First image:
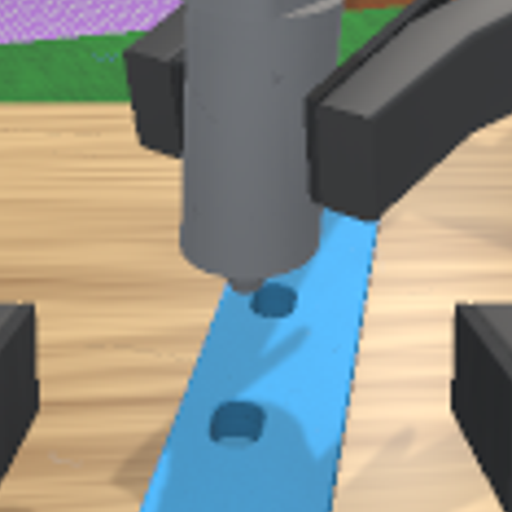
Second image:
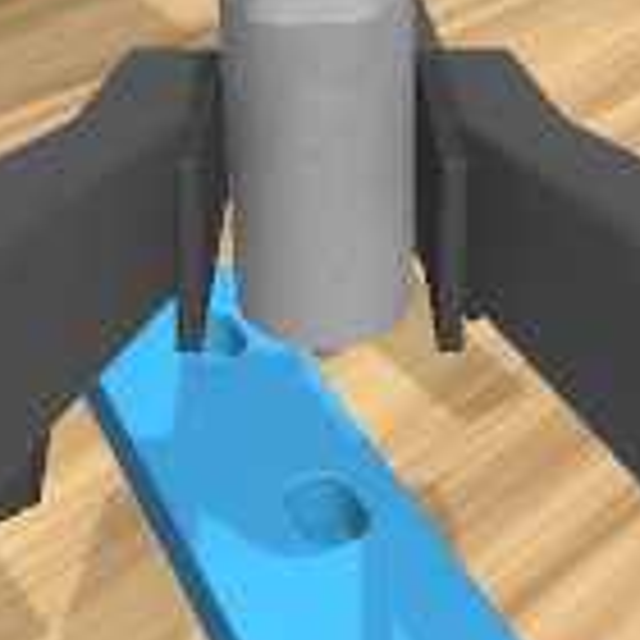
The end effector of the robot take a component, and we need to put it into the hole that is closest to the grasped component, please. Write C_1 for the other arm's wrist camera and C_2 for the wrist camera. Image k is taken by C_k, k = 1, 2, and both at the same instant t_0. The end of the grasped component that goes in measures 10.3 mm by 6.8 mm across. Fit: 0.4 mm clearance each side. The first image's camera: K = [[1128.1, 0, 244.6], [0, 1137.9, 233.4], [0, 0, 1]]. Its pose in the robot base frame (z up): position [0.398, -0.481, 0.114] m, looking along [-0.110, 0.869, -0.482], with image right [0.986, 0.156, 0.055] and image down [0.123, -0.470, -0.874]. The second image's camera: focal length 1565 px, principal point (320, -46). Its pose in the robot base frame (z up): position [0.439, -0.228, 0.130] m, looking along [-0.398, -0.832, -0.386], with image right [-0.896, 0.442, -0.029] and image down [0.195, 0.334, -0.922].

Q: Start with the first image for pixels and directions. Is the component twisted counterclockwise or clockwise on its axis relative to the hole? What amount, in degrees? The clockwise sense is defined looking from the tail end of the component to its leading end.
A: clockwise, 25 deg

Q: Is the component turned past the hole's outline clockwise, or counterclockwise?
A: clockwise

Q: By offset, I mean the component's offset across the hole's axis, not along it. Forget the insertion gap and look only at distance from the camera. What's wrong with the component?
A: Too far from the camera.

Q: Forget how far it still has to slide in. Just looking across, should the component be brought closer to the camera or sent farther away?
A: closer

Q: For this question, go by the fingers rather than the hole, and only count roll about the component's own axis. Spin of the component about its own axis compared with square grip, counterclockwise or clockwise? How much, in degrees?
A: 0 deg

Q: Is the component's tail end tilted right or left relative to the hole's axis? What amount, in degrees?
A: 0 deg

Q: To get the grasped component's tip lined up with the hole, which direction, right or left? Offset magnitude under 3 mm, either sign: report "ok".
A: ok

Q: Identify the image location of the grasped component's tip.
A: (247, 285)

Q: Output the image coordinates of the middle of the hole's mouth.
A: (236, 422)

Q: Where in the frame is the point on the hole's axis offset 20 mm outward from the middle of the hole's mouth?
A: (244, 307)

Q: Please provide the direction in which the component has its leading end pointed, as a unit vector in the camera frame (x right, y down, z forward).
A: [-0.06, 0.87, 0.48]

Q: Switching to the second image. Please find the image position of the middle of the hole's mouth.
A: (326, 507)

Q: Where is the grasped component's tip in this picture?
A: (326, 343)

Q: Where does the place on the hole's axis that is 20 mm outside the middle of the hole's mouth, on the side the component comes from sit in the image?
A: (321, 356)

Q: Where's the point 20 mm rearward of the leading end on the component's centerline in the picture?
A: (321, 173)

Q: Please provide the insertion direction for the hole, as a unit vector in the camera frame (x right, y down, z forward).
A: [0.03, 0.92, 0.39]

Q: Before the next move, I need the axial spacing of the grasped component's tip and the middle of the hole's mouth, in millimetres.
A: 23 mm

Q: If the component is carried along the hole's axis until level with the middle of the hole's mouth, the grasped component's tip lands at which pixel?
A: (332, 516)

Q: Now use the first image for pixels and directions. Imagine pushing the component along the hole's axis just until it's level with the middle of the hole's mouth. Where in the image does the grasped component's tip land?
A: (239, 416)
